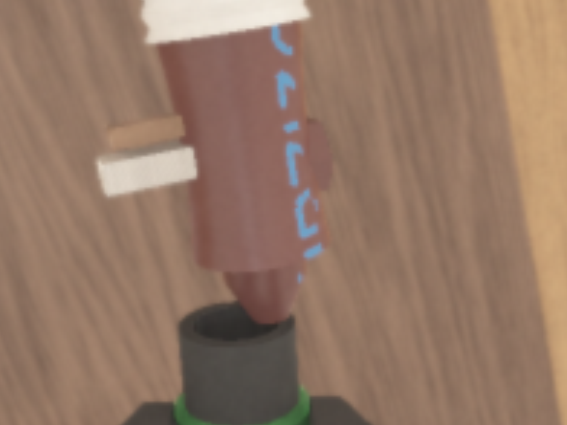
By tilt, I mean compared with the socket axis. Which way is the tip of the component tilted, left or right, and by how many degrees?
Right, 5.0 degrees
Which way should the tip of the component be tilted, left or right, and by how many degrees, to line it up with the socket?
Left, 5.0 degrees
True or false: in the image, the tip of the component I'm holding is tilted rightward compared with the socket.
True
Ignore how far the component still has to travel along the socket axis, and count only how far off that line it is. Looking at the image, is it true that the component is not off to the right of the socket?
No
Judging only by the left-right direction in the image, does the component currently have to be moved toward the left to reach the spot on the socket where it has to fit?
Yes
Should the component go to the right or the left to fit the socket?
It should go to the left.
